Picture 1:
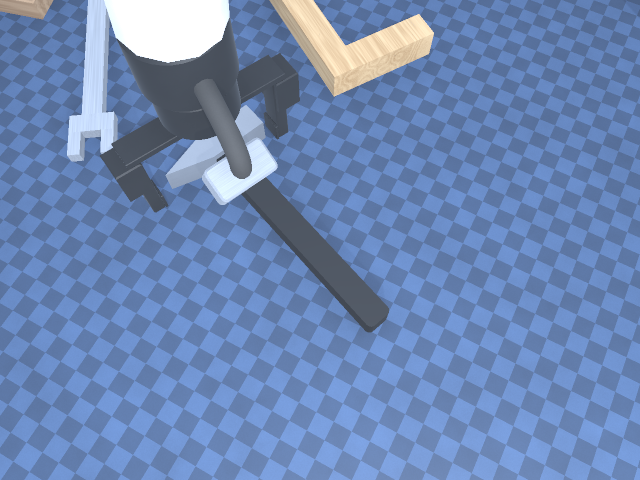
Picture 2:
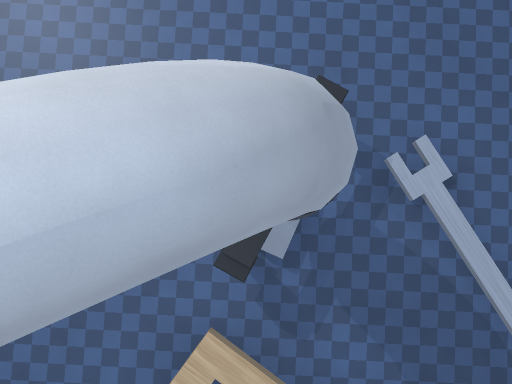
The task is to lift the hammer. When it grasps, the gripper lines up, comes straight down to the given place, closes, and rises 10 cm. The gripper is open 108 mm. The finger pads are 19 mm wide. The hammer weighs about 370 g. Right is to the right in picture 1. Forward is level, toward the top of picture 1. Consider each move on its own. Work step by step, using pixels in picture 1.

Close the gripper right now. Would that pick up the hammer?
Open fingertips: (163, 197) and (271, 132)
Their height above the table: 14 mm
Way in: clear.
The fingers overlap it by 10 mm from their tips.
Width at the pads: 88 mm
Once gripped, the pads press on it head-on.
Weight: about 370 g
Center of mass: (230, 155), 3 mm horizontally from the middle of where it's gripped
The pads can hold that.
Answer: Yes

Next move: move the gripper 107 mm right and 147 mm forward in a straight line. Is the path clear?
Path of the gripper's tip: (218, 164) to (341, 29)
Height above the table: 14 mm to 14 mm
After 12 mm, a finger hits the hammer at (165, 175).
Answer: No.

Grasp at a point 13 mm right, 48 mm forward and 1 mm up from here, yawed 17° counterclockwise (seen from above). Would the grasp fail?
Open fingertips: (196, 159) and (275, 76)
Their height above the table: 15 mm
Way in: a finger hits the hammer at (187, 150).
Answer: Yes
